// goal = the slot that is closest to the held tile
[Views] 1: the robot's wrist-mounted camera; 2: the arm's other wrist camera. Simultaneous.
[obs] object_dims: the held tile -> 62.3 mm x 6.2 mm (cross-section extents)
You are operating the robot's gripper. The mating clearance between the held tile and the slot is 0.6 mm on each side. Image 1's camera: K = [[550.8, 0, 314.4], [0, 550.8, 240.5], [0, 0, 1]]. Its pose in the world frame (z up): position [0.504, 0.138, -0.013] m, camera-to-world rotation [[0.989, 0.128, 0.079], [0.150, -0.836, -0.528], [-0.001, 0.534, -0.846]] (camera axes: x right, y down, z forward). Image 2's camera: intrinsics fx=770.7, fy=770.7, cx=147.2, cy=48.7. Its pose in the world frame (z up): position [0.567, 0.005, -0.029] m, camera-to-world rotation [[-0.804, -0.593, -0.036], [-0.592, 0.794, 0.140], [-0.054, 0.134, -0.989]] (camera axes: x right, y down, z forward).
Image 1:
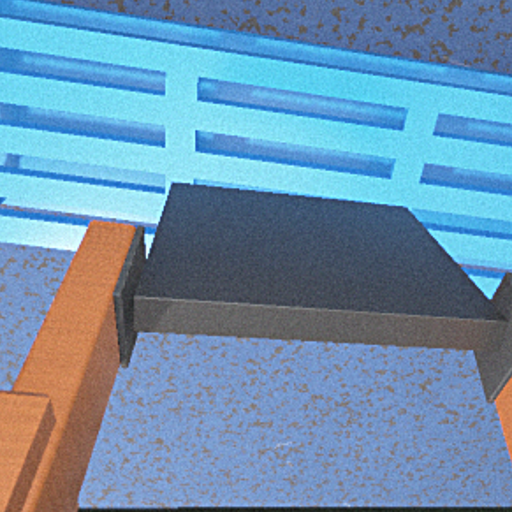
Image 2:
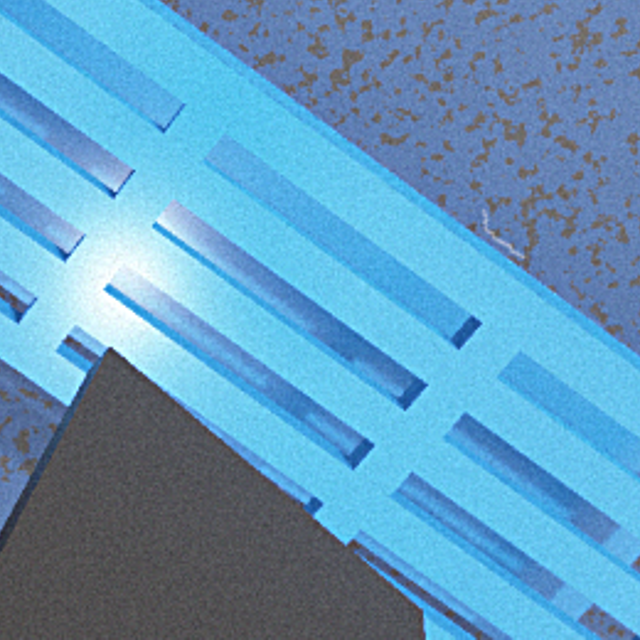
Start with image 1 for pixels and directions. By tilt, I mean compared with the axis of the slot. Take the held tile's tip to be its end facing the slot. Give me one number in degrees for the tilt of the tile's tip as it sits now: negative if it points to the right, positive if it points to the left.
+7°
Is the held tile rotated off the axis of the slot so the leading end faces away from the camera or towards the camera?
away
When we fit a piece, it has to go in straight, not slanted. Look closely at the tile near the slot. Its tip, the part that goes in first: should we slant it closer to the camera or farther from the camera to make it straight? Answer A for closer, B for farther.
A
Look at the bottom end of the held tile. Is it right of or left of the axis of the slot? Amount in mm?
0 mm
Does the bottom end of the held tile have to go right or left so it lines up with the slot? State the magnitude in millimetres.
0 mm
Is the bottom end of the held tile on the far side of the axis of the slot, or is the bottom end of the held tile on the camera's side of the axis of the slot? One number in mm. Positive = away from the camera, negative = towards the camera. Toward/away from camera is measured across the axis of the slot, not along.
0
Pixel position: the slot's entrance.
[295, 155]
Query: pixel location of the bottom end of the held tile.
[292, 205]
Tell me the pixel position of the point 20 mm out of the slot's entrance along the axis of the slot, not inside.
[293, 183]
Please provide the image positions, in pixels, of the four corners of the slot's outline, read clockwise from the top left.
[195, 129], [396, 158], [391, 179], [194, 151]
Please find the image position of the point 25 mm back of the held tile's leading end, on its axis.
[303, 241]
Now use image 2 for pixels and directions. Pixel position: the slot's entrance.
[239, 367]
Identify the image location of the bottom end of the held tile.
[251, 485]
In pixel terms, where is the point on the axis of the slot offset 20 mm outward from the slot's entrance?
[246, 429]
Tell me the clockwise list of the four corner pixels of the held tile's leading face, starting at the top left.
[110, 344], [423, 608], [395, 629], [89, 368]
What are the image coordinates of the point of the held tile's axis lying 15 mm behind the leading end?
[238, 564]
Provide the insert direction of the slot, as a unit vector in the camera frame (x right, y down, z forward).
[0.05, -0.13, 0.99]
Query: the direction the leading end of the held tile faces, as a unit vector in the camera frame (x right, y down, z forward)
[0.25, -0.21, 0.94]
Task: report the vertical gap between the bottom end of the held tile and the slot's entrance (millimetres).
34
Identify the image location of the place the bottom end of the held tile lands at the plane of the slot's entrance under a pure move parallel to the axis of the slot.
[238, 369]
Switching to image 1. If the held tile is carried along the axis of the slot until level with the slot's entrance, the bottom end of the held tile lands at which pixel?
[296, 154]
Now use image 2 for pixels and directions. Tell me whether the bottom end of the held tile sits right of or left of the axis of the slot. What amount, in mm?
0 mm
